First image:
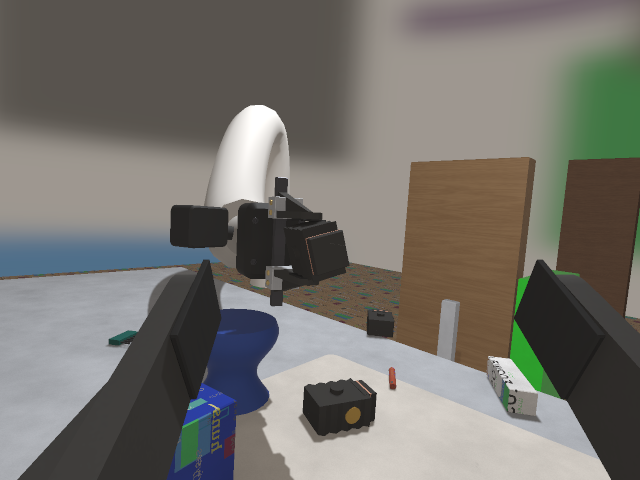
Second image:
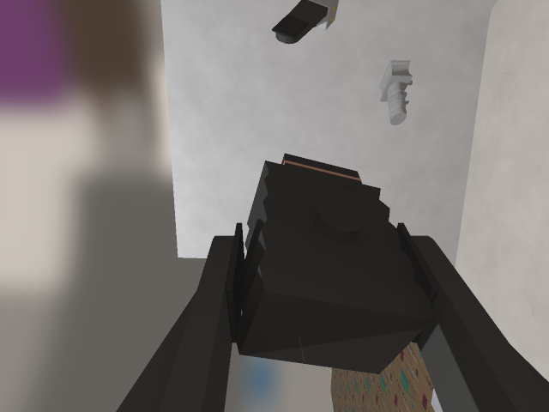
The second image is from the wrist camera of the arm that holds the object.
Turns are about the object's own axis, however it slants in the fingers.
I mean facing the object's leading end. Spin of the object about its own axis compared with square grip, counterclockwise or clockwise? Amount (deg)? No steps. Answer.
Counterclockwise, 15.4 degrees

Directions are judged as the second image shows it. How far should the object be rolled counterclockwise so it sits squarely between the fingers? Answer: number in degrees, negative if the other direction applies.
15.4
